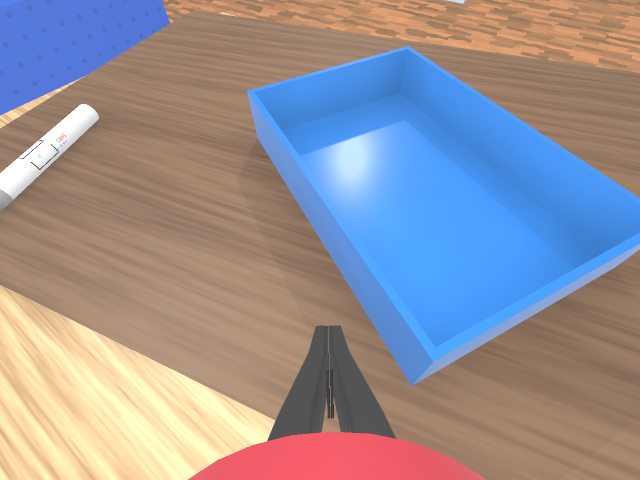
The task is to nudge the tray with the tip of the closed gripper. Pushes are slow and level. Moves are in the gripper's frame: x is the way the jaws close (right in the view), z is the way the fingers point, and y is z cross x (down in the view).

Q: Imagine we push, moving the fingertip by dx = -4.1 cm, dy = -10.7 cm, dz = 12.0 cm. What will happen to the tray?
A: It slides along with almost no turn.
